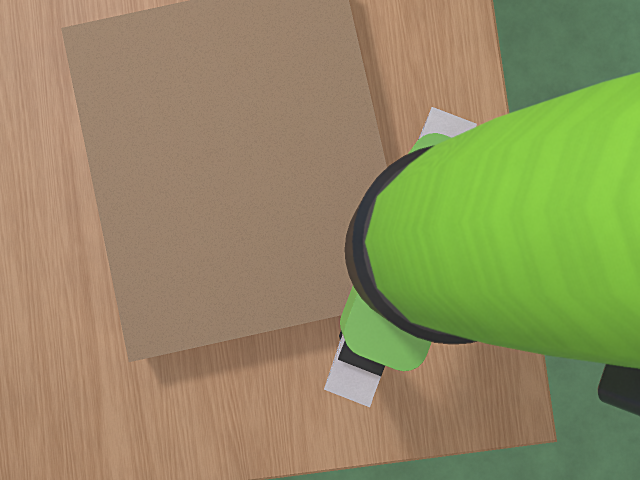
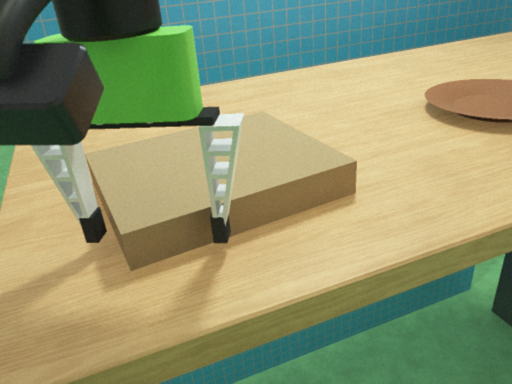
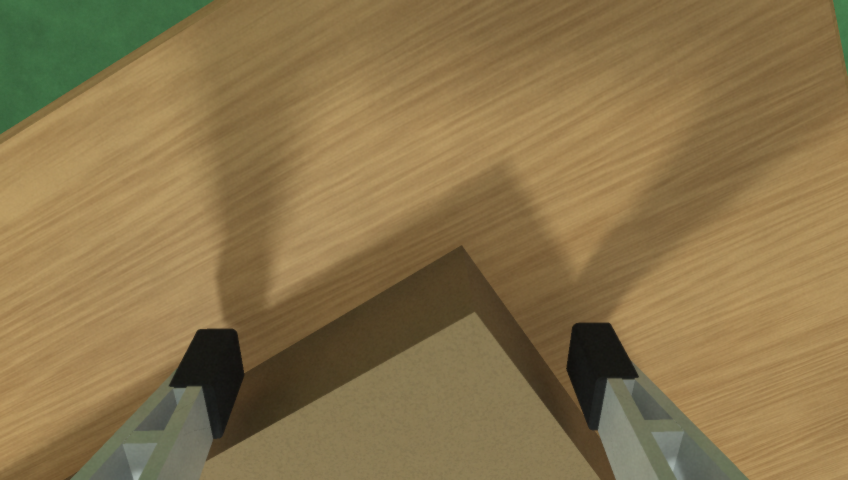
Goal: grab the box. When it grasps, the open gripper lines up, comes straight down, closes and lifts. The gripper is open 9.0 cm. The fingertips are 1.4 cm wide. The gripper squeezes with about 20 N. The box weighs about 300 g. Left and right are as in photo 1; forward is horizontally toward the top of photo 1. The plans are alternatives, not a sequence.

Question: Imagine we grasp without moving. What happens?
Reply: It slips out as the fingers close.

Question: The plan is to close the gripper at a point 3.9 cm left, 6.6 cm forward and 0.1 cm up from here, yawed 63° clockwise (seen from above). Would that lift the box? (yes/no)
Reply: no
